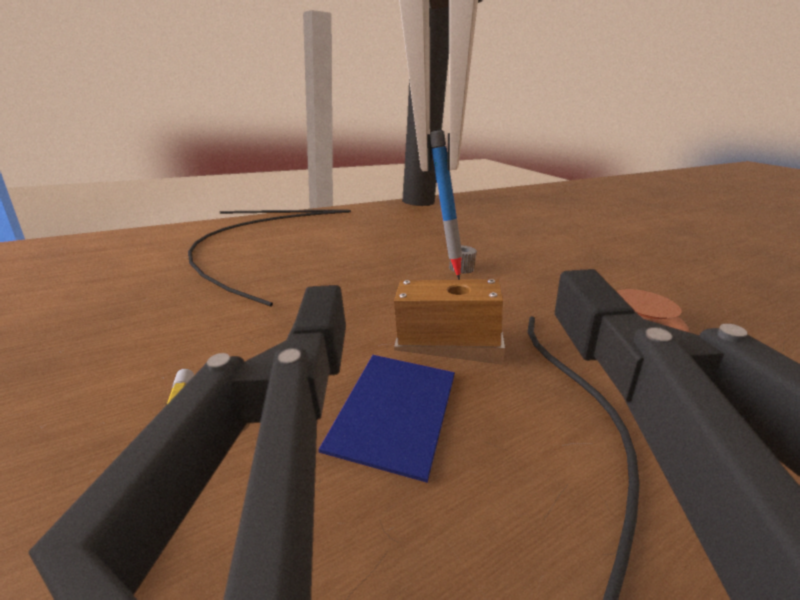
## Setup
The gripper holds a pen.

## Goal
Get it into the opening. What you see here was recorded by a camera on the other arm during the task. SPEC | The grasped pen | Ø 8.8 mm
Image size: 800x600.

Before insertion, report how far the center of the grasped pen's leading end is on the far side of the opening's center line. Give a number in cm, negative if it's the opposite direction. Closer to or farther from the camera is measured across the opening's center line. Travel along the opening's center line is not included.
0.21
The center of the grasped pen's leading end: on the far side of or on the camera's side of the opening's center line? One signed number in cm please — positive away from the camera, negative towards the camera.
0.21
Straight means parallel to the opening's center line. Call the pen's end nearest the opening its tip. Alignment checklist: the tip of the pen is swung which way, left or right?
right
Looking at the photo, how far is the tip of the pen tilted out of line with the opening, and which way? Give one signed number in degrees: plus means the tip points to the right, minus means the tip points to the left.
8°
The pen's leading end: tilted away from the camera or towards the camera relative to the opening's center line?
Towards
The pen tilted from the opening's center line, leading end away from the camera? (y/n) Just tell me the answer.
No
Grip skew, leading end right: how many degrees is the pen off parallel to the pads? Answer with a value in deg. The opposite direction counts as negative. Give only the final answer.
8
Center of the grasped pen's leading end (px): (459, 279)
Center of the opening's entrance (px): (458, 289)
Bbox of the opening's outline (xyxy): [447, 284, 469, 294]
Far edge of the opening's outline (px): (458, 284)
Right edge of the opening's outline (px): (469, 289)
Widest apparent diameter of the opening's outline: 22 px
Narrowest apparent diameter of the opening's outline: 9 px
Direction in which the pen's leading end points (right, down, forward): [0.19, 0.93, 0.31]
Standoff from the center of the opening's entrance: 0.61 cm
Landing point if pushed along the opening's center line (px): (459, 288)
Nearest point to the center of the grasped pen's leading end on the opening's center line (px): (458, 281)
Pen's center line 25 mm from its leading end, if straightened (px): (458, 244)
